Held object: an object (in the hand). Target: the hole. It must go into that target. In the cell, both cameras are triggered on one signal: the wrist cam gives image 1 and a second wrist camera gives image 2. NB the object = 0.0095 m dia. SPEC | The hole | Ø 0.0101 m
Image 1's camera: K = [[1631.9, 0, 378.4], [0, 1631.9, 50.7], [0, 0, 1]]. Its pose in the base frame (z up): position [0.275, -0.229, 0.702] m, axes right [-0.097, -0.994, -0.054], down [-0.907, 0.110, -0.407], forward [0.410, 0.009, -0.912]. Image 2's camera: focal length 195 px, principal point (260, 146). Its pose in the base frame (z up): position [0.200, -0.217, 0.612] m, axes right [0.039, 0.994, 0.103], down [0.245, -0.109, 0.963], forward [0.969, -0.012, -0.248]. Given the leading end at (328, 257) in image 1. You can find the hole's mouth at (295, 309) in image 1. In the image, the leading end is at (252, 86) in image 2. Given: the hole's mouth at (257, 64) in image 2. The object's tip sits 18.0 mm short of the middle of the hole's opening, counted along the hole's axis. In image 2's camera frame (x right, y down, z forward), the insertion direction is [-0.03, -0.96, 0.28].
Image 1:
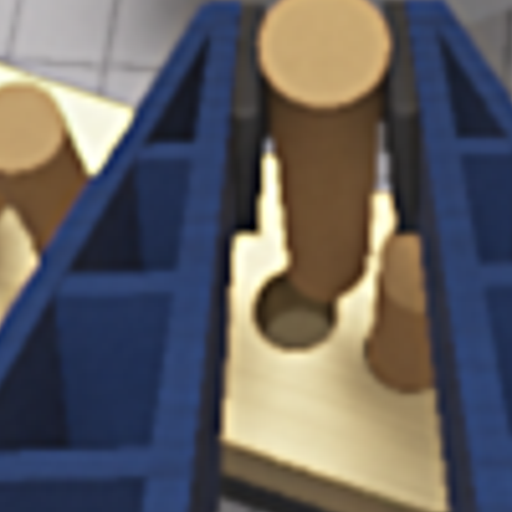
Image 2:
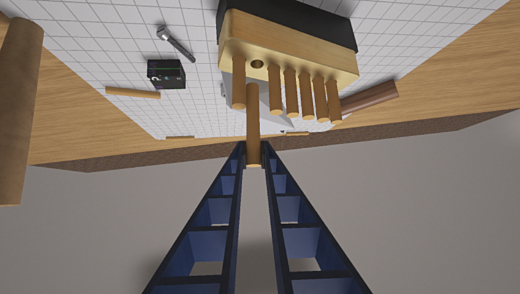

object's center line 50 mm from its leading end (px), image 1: (324, 89)
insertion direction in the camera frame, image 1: [-0.02, 0.38, 0.92]
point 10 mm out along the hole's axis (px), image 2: (257, 75)
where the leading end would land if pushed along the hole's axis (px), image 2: (251, 65)
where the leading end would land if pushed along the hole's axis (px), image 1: (328, 298)
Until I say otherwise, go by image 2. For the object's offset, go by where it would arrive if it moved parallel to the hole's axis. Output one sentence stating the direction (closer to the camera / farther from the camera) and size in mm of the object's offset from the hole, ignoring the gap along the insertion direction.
The object is 1.1 mm farther from the camera.
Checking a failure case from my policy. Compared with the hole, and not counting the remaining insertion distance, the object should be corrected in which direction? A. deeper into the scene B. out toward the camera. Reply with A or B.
B
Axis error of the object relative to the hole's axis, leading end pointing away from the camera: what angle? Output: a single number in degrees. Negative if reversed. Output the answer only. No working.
0
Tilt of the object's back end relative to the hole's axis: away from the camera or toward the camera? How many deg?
0°
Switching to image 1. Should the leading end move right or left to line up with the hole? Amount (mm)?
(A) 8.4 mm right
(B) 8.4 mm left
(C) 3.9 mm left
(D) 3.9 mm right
C
